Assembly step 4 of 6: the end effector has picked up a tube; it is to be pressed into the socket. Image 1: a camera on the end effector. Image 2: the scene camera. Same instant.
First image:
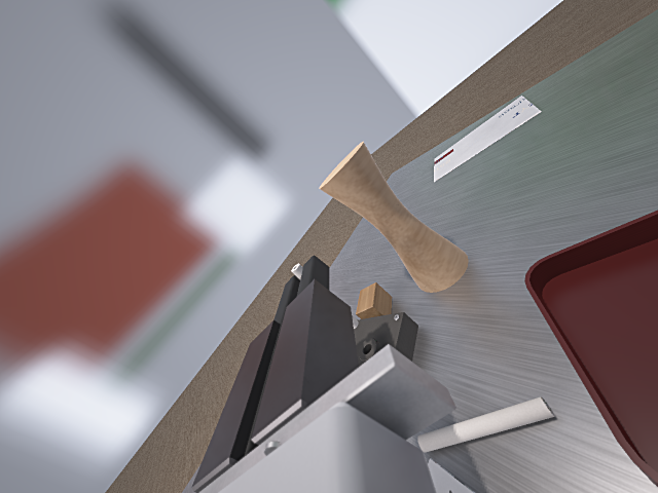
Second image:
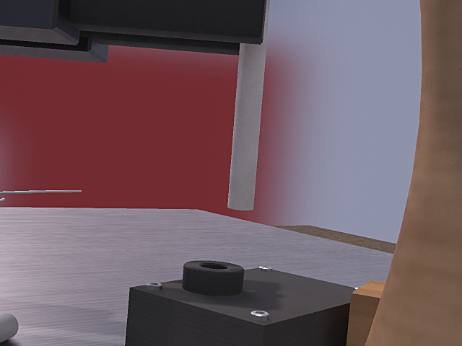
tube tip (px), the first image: x=354, y=324
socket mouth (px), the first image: x=367, y=348
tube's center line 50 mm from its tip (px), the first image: x=315, y=286
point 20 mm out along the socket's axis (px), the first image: x=350, y=335
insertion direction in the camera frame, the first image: [0.72, 0.64, 0.26]
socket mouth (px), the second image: x=214, y=266
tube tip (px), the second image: x=240, y=207
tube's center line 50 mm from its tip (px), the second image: x=252, y=52
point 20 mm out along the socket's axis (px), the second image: x=219, y=206
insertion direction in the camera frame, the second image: [-0.09, 1.00, 0.04]
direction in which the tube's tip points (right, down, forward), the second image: [-0.07, 0.99, 0.13]
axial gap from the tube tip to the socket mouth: 0.0209 m
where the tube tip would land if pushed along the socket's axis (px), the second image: x=234, y=271
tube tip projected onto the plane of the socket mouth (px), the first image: x=371, y=338
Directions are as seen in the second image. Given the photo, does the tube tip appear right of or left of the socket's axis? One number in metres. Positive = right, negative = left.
0.0069
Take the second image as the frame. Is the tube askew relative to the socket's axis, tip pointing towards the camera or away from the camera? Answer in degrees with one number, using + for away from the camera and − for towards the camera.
5
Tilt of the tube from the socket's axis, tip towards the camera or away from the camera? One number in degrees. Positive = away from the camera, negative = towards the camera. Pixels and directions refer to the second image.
5
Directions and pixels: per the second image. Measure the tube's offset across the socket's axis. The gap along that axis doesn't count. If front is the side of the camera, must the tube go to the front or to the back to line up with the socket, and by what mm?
To the back, 6.7 mm.
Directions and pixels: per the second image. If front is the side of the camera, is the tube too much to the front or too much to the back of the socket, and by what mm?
Too much to the front, 6.7 mm.
